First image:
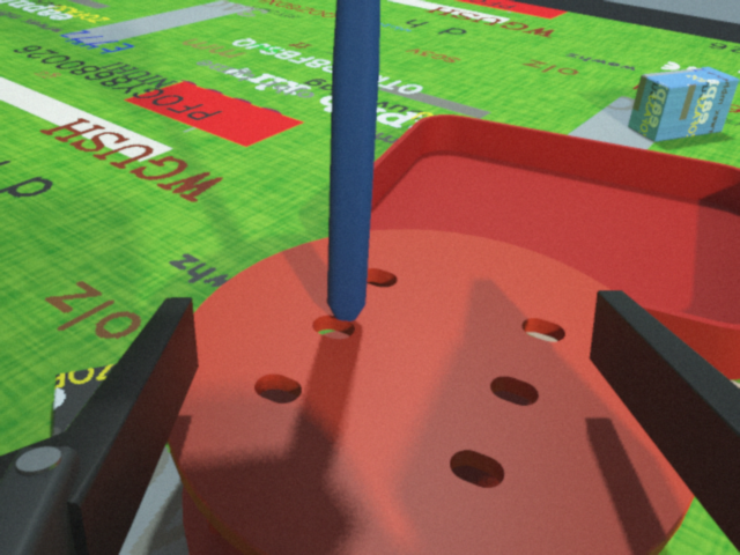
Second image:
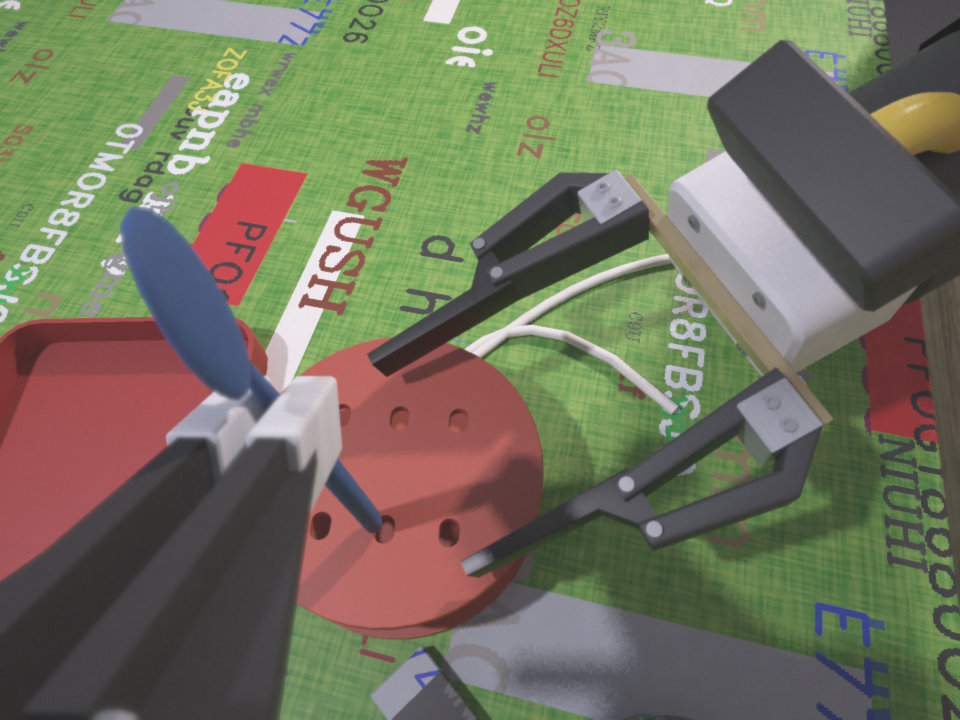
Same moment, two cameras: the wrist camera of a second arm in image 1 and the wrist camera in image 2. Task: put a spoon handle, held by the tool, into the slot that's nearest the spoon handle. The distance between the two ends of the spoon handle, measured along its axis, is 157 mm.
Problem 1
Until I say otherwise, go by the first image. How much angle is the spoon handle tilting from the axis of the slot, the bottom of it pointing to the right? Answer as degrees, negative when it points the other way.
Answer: -1
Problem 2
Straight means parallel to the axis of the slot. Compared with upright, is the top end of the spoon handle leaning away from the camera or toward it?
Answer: away
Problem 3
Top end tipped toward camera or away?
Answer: away
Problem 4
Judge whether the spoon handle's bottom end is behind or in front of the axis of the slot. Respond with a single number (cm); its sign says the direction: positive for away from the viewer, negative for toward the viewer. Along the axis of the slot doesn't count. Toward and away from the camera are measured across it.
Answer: 0.23
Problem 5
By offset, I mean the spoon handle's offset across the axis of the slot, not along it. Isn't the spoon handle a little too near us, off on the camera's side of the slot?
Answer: No
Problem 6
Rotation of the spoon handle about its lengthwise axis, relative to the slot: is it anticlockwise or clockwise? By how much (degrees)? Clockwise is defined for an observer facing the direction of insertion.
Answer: 21 degrees anticlockwise
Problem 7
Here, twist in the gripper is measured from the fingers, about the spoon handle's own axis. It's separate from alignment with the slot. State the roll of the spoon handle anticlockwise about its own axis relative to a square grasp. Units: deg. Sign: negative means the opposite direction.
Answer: 19
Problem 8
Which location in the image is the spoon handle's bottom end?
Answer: [345, 316]
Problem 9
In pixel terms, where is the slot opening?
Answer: [333, 326]
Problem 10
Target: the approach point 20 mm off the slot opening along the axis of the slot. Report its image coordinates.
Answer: [334, 254]
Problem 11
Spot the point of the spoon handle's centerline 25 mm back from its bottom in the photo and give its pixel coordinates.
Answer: [349, 222]
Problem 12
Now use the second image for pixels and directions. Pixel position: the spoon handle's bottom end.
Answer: [374, 523]
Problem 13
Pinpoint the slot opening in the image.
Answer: [384, 529]
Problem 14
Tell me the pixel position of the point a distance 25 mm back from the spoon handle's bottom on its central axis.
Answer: [358, 503]
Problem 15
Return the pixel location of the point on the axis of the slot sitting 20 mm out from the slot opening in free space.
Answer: [374, 513]
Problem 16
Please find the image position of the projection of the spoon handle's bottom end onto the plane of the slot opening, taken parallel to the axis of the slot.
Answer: [375, 524]
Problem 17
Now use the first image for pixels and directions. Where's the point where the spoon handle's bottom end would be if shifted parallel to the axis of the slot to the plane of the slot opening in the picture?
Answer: [345, 320]
